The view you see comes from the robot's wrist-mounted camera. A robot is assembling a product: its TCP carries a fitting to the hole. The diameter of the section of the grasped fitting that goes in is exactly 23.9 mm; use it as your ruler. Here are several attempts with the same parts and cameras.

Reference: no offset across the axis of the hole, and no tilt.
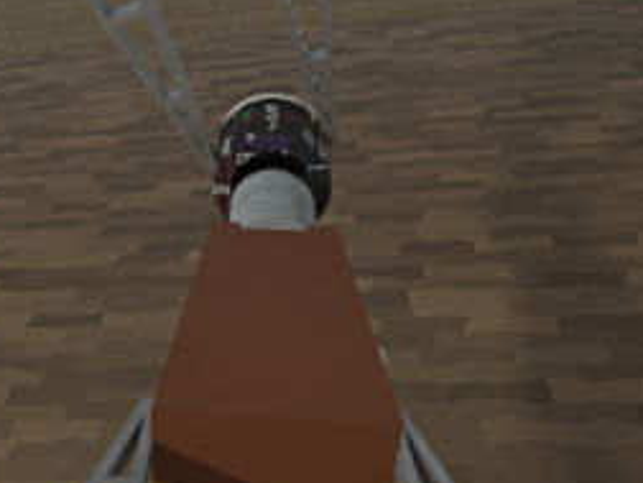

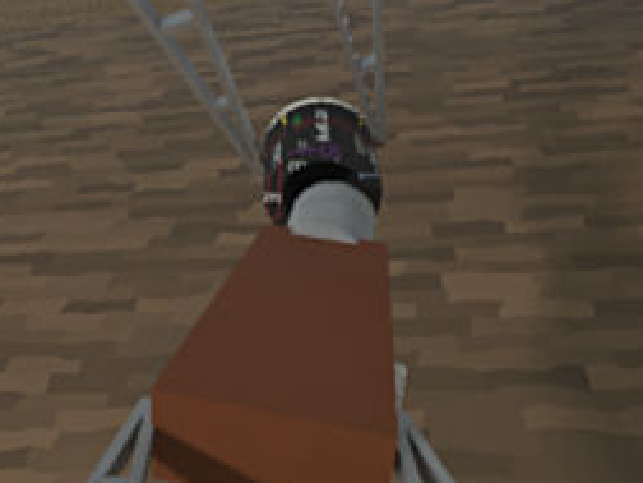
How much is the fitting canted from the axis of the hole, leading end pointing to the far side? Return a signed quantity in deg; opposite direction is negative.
6
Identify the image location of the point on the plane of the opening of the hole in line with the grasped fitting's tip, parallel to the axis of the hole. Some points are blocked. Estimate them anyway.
(334, 197)
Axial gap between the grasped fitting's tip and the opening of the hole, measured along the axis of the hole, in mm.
8 mm

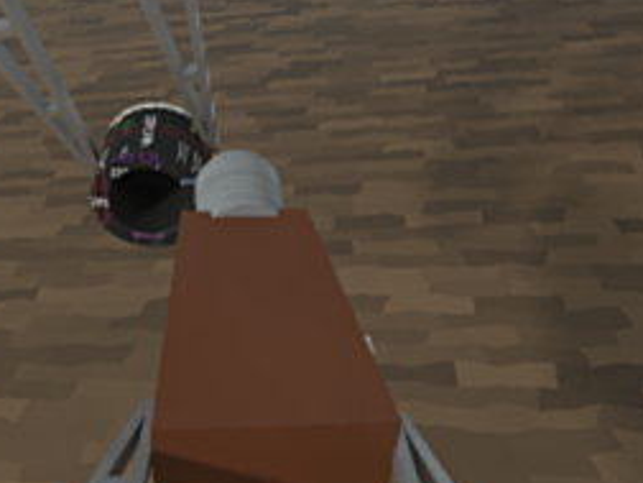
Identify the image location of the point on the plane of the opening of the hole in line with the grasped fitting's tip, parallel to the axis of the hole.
(236, 168)
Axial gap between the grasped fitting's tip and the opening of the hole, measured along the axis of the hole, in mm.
5 mm
